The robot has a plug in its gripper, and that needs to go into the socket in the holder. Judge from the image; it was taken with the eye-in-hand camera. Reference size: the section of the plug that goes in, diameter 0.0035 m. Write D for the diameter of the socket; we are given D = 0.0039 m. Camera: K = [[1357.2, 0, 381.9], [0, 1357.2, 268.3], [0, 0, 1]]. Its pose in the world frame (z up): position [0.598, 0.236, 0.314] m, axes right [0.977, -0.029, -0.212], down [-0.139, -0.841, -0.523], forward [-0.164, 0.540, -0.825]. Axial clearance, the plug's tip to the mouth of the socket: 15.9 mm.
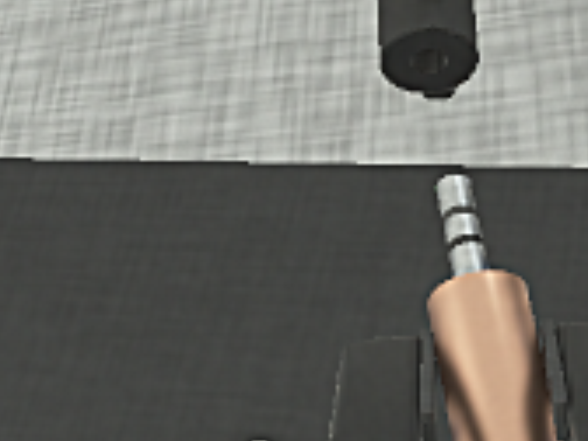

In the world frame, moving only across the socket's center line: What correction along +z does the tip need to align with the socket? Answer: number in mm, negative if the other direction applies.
0.5
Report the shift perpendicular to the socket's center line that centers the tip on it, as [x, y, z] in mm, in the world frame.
[-1.5, 0.0, 0.5]
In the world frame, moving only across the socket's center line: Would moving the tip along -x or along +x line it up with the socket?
-x
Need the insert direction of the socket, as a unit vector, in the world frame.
[0.00, 1.00, 0.00]
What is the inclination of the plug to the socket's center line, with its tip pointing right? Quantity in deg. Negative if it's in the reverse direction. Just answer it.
-6
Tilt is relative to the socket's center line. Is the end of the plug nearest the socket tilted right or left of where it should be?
left
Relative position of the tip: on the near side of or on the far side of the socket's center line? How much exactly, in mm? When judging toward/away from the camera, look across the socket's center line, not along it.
0.3 mm to the far side
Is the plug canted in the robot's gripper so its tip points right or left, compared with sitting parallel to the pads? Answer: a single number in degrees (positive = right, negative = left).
-6
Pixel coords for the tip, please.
(452, 181)
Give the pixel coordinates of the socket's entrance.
(429, 61)
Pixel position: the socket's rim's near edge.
(428, 49)
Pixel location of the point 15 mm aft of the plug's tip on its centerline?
(478, 307)
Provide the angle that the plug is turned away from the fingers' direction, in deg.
36
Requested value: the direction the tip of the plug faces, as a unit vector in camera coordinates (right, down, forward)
[-0.14, -0.83, 0.53]
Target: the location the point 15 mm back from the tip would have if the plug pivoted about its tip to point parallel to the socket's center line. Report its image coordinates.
(461, 308)
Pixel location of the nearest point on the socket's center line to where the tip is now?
(436, 180)
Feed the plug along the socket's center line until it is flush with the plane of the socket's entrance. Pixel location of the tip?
(443, 62)
